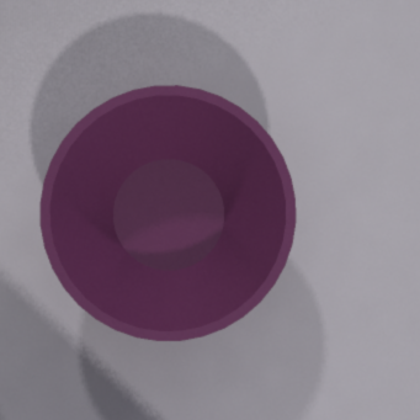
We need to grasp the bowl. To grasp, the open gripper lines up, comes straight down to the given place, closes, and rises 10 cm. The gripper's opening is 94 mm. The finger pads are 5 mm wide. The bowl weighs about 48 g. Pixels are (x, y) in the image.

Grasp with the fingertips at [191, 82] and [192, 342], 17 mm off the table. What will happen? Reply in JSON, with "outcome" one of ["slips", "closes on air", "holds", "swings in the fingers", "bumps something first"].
{"outcome": "holds"}
